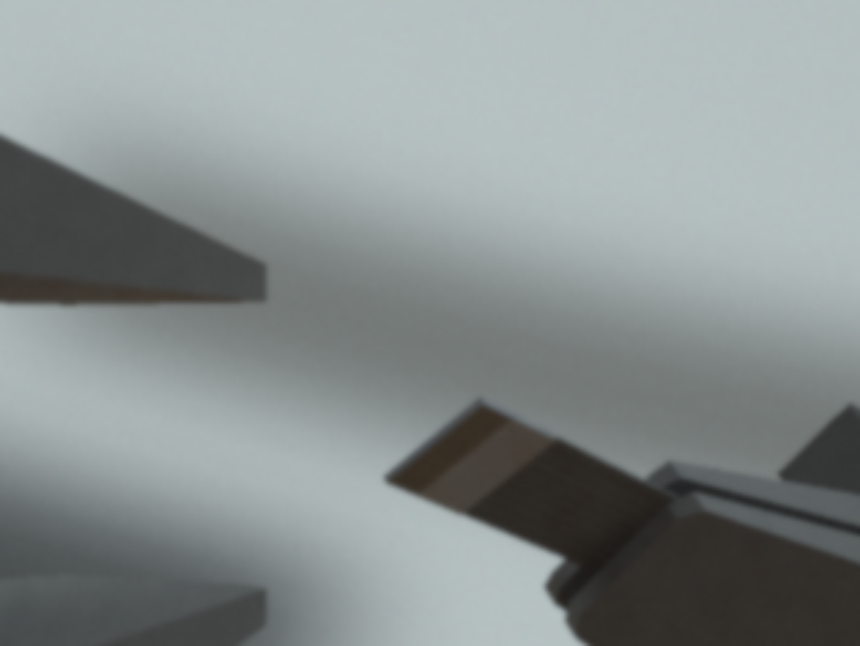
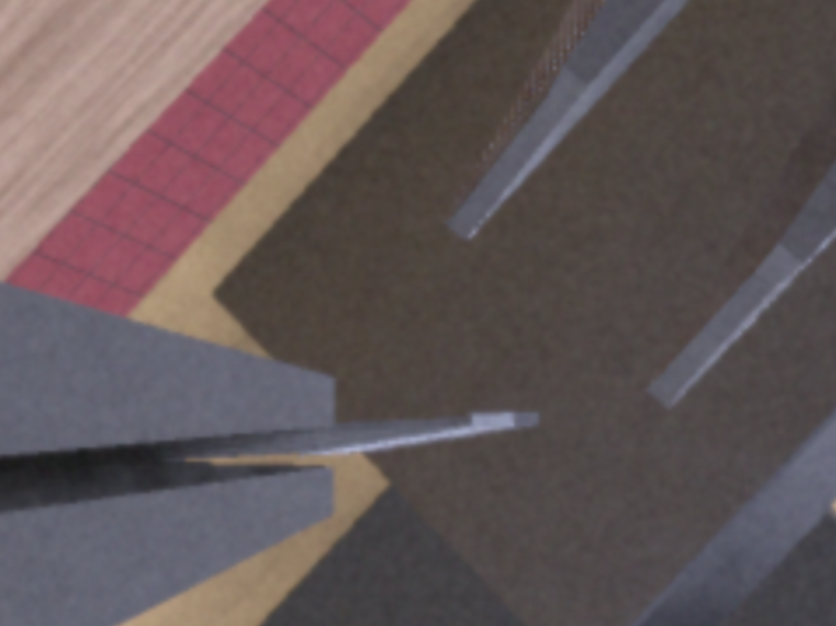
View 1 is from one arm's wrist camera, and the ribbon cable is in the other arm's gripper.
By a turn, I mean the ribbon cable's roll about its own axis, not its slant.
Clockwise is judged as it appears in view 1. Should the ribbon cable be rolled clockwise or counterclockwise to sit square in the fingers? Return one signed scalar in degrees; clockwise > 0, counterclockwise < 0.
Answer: -9.1
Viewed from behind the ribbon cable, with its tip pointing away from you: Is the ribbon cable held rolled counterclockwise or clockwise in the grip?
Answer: counterclockwise
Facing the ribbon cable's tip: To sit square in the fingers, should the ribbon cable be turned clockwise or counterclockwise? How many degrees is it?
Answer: 9.1° counterclockwise
